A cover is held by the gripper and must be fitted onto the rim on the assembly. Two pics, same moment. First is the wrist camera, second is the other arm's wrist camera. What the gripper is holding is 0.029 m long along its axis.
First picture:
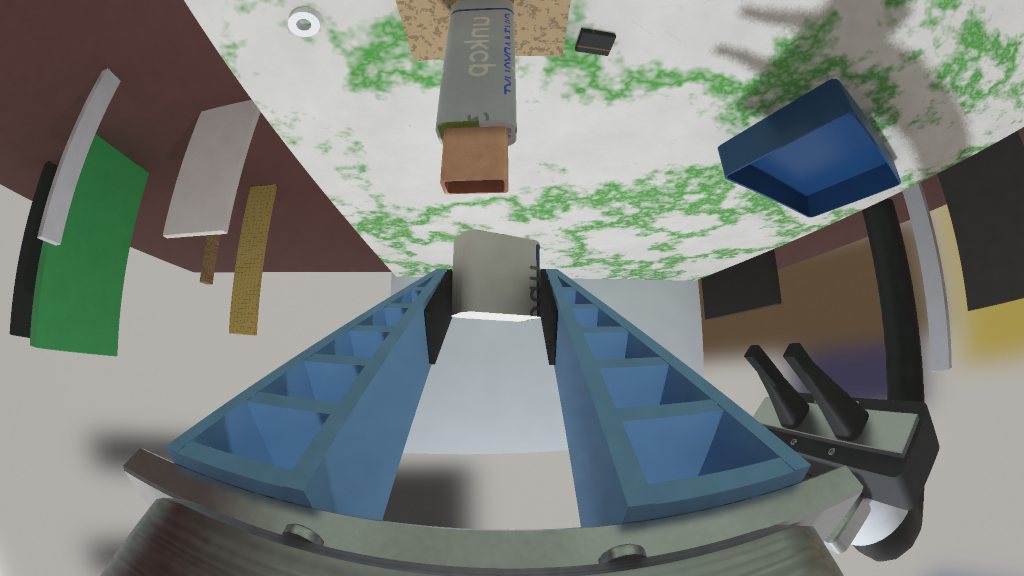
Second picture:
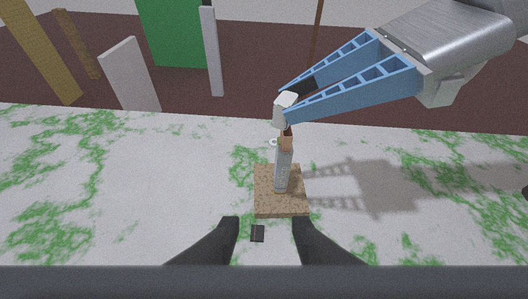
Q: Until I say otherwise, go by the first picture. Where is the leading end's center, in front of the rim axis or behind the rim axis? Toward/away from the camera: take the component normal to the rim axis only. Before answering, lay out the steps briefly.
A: The first picture: leading end at x=497, y=241, rim at x=474, y=186
The second picture: leading end at x=283, y=121, rim at x=287, y=130
Let g be the gap along the axis, d the offset away from the first picture's camera, and s the offset to the right in the first picture
s ≈ 8.8 mm
In the first picture it looks 20.9 mm out along the axis: 0.89 g + 0.45 d - 0.02 s = 20.9
In the second picture it looks -5.6 mm across the axis (right is positive): -0.99 d + 0.14 s = -5.6
Solving: g = 20.2 mm, d = 6.9 mm
Answer: behind
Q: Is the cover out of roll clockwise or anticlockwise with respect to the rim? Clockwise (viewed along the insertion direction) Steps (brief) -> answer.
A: Across its leading end, its midline runs from x=458, y=235 to x=532, y=247
Matched to the rim, that would run from x=456, y=242 to x=538, y=241
So it's rolled about 28° clockwise
Answer: clockwise
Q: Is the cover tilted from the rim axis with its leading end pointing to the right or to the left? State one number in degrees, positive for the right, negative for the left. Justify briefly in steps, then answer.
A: Leading end at x=497, y=241
20 mm back along its center line: x=496, y=292
If it were straight, that would be at x=497, y=292
The difference has a component of 0.6 px to the left
At about 2.69 px/mm, that's 0.6 / 2.69 = 0.2 mm
Its back end leans asin(0.2 / 20) = 1° that way, so its leading end points to the right
Answer: 1
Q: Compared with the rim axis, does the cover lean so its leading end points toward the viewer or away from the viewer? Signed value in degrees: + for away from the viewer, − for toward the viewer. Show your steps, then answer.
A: If it were straight, the cover would be seen about 72° from end-on
It's seen about 71° from end-on
Its back end leans 72 - 71 = 1° toward the viewer, so its leading end points away from the viewer
Answer: 1
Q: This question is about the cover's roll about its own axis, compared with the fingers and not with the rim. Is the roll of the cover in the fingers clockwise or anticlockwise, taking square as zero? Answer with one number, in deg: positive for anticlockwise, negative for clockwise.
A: -28
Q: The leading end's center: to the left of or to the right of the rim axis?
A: right
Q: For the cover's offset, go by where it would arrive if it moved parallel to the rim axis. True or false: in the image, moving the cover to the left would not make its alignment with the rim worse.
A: True
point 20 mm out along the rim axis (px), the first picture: x=473, y=235
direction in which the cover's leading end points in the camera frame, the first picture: [0.00, -0.98, 0.21]
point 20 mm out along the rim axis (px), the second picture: x=288, y=116
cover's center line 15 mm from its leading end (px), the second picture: x=284, y=110
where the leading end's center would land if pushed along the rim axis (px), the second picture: x=281, y=134
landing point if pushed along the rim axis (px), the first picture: x=497, y=194
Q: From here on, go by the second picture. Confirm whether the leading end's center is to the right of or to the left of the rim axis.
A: left
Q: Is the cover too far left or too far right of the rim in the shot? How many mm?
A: Left, 5.7 mm
